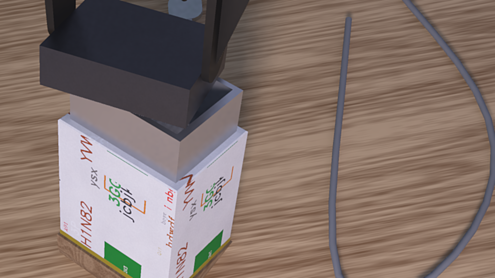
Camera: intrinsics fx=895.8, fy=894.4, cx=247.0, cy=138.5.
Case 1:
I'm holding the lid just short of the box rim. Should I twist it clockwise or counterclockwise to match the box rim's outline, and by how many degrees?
Clockwise, 17 degrees.
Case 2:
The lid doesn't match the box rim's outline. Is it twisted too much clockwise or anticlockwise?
anticlockwise
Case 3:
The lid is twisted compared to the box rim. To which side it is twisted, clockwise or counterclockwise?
Counterclockwise
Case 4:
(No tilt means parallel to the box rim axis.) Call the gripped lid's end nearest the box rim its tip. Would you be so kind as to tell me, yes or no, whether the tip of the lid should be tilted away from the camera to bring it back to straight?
Yes
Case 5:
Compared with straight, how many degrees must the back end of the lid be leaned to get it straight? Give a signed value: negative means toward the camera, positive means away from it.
-4°
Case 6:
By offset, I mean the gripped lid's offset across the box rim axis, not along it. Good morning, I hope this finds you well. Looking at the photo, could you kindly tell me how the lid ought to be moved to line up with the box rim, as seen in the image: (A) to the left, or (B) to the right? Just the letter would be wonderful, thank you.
B
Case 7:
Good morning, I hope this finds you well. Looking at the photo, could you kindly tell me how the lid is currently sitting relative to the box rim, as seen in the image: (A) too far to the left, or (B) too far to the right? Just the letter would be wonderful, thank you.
A
